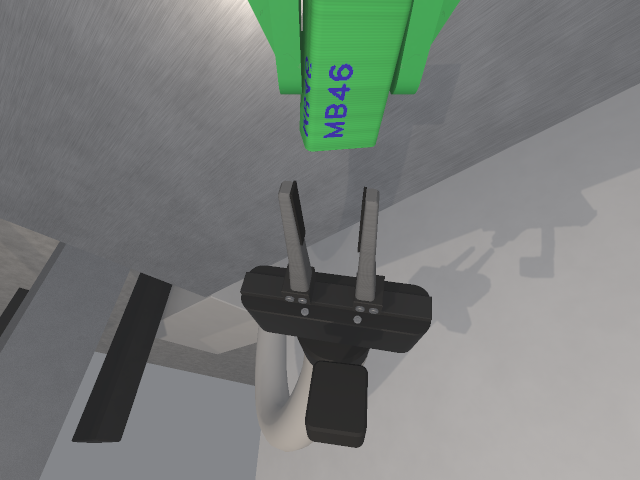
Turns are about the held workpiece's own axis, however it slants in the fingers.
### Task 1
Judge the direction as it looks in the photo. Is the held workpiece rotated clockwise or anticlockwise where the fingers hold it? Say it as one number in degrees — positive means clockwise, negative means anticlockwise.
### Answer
-12
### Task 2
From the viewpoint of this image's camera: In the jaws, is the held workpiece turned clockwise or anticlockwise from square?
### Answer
anticlockwise
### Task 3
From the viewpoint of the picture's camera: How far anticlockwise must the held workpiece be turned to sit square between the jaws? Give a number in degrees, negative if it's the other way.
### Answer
-12
